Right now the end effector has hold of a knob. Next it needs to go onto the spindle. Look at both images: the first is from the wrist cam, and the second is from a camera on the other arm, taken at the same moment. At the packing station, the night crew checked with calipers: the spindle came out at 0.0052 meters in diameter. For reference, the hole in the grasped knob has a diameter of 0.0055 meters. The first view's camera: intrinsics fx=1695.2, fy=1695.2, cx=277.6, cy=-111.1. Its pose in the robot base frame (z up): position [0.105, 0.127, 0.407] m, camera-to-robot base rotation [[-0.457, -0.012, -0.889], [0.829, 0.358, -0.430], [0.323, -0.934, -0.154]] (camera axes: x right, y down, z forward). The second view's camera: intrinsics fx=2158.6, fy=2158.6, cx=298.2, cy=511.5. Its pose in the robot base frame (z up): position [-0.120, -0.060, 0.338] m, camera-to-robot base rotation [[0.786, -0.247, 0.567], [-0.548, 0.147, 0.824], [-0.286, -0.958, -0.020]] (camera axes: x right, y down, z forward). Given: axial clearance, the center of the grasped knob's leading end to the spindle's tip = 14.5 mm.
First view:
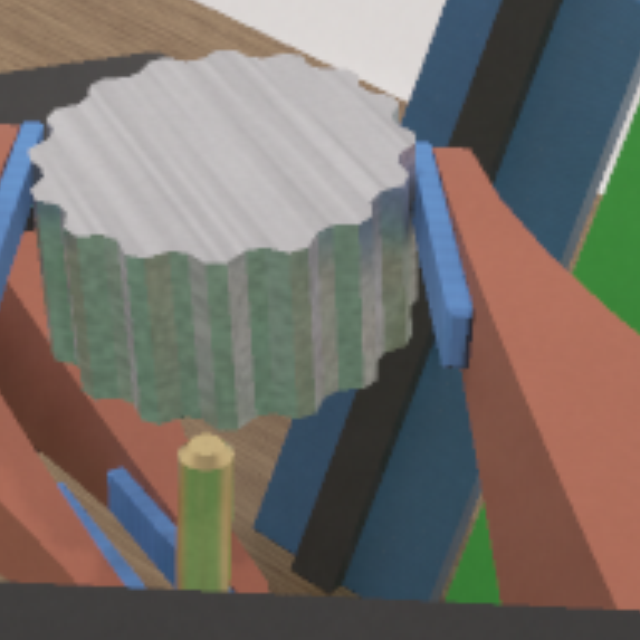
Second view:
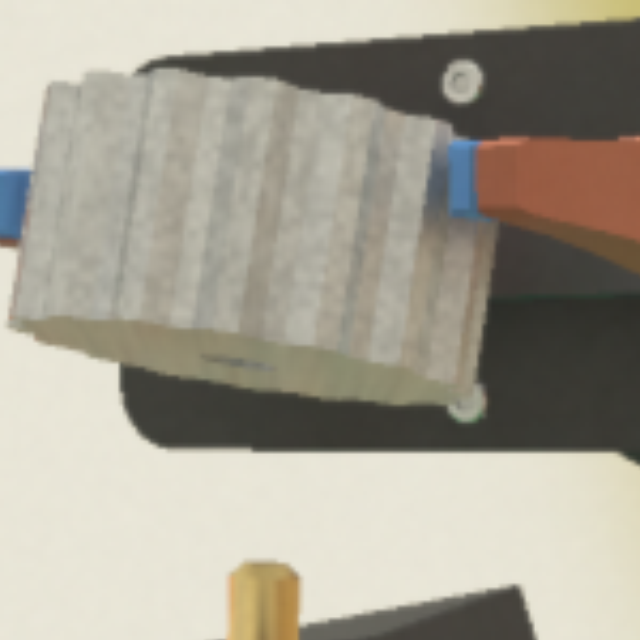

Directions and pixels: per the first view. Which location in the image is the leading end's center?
[231, 301]

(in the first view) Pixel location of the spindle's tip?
[206, 444]

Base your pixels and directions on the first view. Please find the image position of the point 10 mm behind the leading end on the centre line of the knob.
[225, 210]

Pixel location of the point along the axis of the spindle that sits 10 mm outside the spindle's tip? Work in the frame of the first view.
[208, 349]

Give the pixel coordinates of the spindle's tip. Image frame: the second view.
[264, 563]

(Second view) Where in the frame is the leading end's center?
[239, 363]

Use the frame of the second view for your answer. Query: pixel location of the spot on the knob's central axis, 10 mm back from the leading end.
[260, 227]

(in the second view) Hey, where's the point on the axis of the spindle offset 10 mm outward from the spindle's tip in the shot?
[268, 425]

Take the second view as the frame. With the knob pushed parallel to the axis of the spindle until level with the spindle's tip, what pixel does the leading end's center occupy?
[234, 562]

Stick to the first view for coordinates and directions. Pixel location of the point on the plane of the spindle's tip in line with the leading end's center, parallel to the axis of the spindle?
[228, 439]

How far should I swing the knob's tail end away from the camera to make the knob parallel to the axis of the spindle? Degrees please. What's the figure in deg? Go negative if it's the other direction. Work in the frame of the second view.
-5

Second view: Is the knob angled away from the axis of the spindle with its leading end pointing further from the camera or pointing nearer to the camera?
Nearer

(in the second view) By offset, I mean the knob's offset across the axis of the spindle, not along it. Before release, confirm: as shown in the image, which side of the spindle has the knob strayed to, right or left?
Left

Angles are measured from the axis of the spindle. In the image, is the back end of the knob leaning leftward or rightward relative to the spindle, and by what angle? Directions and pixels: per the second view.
Rightward, 7°

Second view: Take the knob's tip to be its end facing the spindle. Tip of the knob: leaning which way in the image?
Left

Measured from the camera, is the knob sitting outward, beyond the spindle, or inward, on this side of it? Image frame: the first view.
Outward
